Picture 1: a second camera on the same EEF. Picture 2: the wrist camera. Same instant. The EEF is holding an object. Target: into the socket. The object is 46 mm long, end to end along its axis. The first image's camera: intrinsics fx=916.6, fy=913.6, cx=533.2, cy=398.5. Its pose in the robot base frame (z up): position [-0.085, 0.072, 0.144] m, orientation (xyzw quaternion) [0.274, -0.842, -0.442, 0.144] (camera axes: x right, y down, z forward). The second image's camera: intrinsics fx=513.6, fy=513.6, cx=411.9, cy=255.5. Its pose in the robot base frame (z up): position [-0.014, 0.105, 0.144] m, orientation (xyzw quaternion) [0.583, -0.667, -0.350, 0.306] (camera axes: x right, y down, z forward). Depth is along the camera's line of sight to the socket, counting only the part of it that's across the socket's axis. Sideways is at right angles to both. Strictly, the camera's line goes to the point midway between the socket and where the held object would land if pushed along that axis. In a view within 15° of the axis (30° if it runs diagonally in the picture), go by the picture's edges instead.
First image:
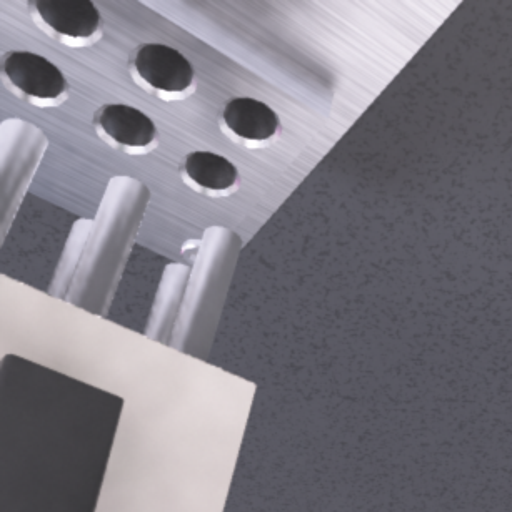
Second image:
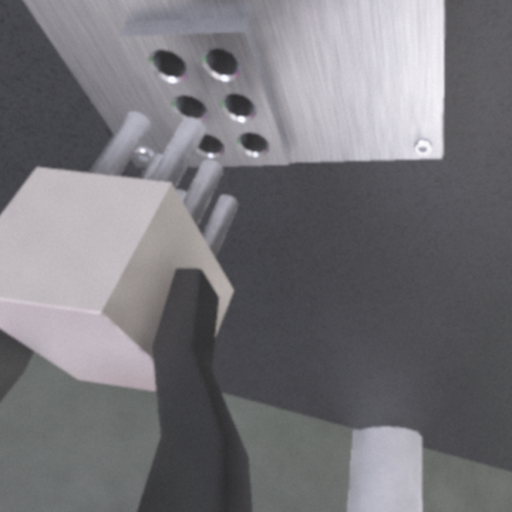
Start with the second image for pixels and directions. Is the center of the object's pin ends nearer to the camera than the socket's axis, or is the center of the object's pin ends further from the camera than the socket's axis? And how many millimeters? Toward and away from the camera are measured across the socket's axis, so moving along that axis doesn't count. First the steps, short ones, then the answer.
The second image: tip at (187, 164), socket at (214, 108)
The first image: tip at (111, 210), socket at (143, 101)
Let g be the gap along the axis, d the offset away from the second image's camera, and s the offset to the right in the second image
s ≈ -1.6 mm
In the second image it looks 13.8 mm out along the axis: 0.69 g + 0.72 d + 0.01 s = 13.8
In the first image it looks 0.9 mm across the axis (right is positive): 0.76 d + 0.65 s = 0.9
Solving: g = 17.4 mm, d = 2.6 mm
=> Further, 2.6 mm
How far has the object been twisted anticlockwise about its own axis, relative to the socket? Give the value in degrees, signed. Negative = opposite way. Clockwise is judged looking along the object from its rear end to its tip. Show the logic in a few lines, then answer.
Across its tip, its midline runs from (155, 160) to (220, 167)
Matched to the socket, that would run from (156, 161) to (219, 166)
So it's rolled about 2° clockwise
=> -2
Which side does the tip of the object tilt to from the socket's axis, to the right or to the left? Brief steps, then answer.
Tip at (187, 164)
30 mm back along its center line: (128, 275)
If it were straight, that would be at (149, 276)
The difference has a component of 20.6 px to the left
At about 5.77 px/mm, that's 20.6 / 5.77 = 3.6 mm
Its rear end leans asin(3.6 / 30) = 7° that way, so its tip points to the right
=> Right
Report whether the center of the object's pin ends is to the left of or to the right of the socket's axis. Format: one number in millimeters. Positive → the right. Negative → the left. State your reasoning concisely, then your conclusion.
Tip at (187, 164), socket at (214, 108)
Gap along the axis ≈ 17.3 mm
Pushed straight in, it lands at (205, 113)
Its miss has a component of 7.0 px to the left
Scale that way ≈ 4.52 px/mm
Offset = 7.0 / 4.52 = 1.5 mm
=> -1.5
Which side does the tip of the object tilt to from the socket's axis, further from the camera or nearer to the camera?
Nearer
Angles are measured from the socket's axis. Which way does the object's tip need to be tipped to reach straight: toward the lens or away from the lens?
Away from the lens, by 5°.
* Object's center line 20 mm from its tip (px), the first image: (57, 349)
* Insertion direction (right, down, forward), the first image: [0.00, -0.82, 0.57]
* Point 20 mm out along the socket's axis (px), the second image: (194, 168)
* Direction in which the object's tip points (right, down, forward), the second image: [0.15, -0.82, 0.55]
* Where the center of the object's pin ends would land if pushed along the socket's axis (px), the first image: (145, 119)
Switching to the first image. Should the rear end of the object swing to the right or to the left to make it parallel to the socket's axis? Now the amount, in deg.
Right, 1 degree
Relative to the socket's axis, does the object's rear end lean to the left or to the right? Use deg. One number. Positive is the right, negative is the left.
-1
